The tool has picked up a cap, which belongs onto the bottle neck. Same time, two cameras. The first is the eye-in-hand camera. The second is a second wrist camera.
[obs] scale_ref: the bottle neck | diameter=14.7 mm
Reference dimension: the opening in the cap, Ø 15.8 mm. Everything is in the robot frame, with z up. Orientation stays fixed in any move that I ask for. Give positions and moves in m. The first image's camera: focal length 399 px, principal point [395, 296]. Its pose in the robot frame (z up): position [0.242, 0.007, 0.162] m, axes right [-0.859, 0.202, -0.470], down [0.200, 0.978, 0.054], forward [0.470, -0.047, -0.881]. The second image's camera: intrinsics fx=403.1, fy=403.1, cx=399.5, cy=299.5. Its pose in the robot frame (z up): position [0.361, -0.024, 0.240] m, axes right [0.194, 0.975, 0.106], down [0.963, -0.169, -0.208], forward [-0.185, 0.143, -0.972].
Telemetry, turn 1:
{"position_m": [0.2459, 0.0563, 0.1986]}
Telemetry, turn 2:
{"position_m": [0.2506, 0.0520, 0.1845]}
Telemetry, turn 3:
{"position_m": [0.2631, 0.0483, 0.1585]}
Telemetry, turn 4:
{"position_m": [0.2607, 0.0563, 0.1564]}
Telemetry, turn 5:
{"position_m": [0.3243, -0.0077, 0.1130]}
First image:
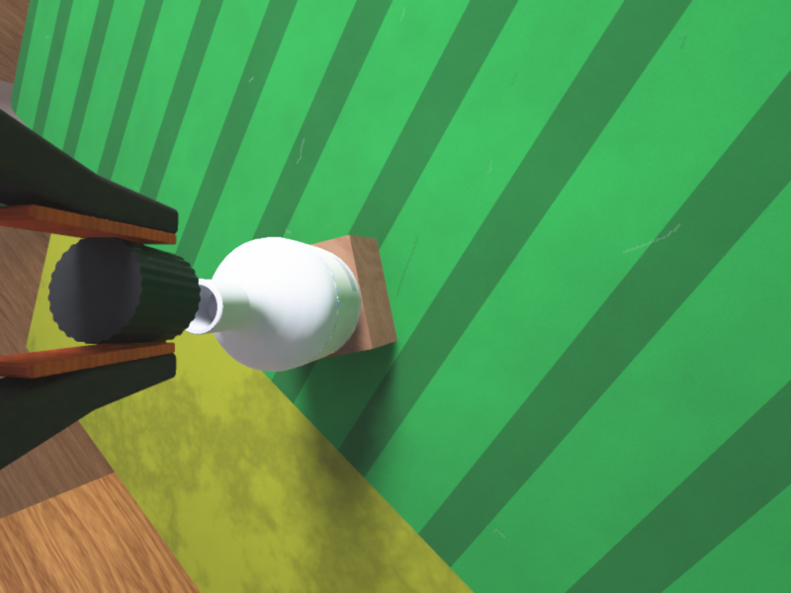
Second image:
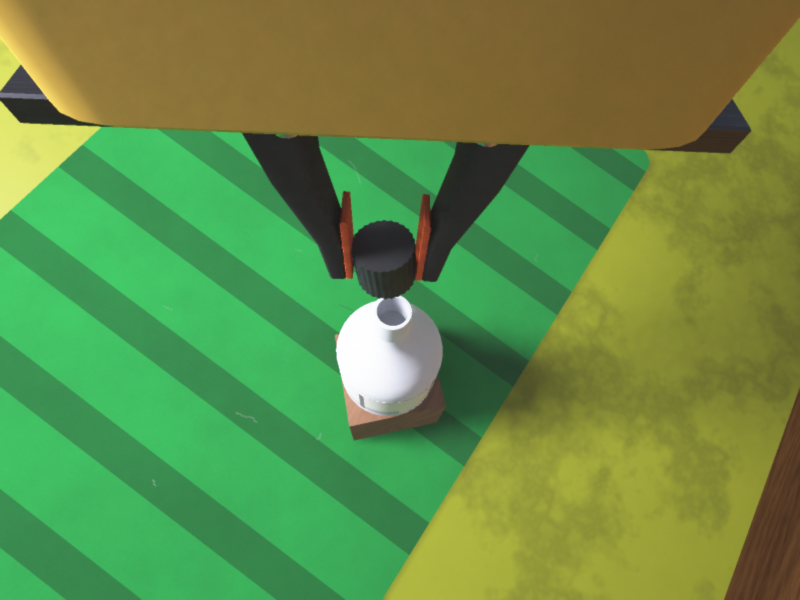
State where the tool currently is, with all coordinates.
[0.3243, -0.0077, 0.1130]
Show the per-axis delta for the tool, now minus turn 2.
[0.0737, -0.0597, -0.0715]
